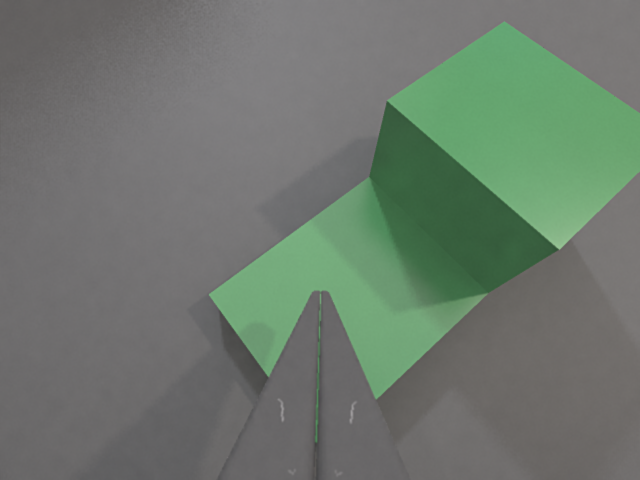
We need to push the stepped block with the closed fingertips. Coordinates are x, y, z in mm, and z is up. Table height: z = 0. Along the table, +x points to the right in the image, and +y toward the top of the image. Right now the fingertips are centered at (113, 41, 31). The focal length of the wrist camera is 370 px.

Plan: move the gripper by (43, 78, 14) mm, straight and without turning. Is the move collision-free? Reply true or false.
false
